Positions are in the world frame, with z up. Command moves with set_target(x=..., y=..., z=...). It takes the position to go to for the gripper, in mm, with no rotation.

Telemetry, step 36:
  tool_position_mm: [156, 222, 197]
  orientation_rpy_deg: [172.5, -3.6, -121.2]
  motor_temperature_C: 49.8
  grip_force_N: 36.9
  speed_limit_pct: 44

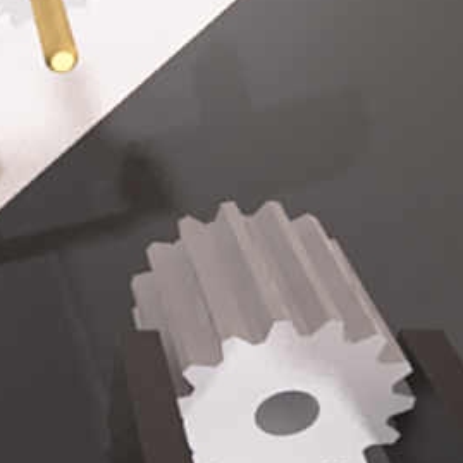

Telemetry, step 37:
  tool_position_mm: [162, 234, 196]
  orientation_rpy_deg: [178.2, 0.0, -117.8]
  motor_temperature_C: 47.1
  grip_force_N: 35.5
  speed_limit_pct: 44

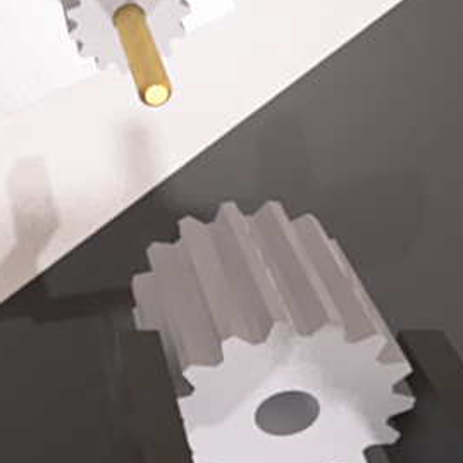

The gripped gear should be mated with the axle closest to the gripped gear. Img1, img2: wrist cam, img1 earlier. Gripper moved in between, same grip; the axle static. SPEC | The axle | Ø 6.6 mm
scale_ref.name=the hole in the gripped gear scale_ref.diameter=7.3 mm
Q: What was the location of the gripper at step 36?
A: [156, 222, 197]
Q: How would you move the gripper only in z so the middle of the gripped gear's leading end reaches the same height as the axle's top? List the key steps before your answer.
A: Now at [162, 234, 196]
Move by [0, 0, -61]
x: 162 + 0 = 162
y: 234 + 0 = 234
z: 196 - 61 = 135
Final answer: set_target(x=162, y=234, z=135)
